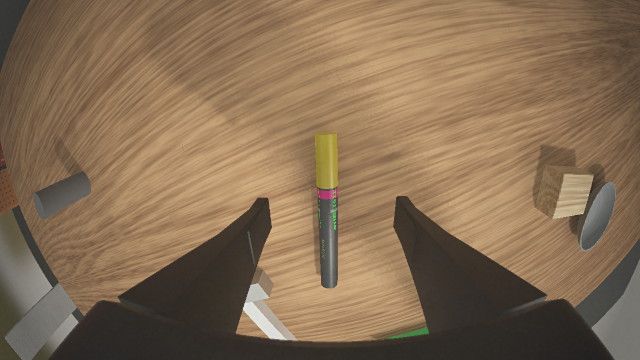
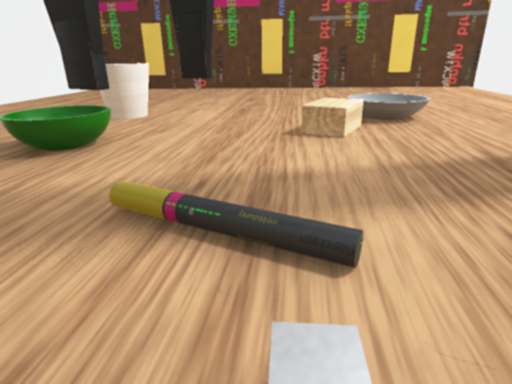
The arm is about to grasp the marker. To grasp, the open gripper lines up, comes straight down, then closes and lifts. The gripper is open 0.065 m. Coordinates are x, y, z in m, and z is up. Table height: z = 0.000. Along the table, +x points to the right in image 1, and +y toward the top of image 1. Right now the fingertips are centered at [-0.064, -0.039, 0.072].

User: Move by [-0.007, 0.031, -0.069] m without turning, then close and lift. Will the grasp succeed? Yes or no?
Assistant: Yes
